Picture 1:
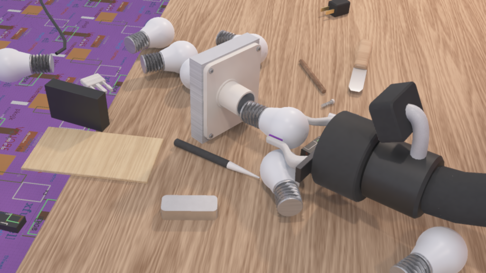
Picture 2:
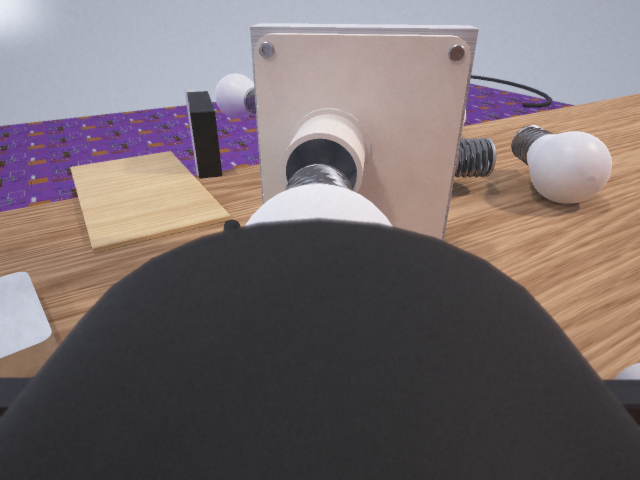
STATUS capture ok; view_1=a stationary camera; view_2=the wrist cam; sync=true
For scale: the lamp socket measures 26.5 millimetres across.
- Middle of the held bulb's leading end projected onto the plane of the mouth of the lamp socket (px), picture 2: (319, 193)
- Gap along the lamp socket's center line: 1.8 mm
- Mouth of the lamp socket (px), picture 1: (245, 104)
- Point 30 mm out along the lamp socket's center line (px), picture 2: (309, 208)
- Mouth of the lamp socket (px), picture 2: (321, 173)
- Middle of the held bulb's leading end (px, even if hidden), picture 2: (318, 195)
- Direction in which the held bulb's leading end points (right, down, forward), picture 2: [0.00, -0.45, 0.89]
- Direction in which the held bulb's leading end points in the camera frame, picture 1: [-0.79, -0.35, 0.50]
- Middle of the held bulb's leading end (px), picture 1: (246, 111)
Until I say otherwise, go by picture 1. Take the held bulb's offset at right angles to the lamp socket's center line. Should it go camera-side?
Yes.
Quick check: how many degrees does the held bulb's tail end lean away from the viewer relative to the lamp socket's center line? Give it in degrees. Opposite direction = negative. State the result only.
3
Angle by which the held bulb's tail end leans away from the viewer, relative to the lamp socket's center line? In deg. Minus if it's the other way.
3
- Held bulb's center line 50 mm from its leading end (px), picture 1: (284, 126)
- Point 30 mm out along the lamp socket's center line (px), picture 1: (266, 116)
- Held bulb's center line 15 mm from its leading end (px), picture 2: (318, 211)
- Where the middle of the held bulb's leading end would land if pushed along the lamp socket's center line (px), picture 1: (245, 110)
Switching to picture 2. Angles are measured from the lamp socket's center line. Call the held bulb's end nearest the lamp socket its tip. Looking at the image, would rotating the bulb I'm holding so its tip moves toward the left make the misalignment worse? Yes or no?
Yes
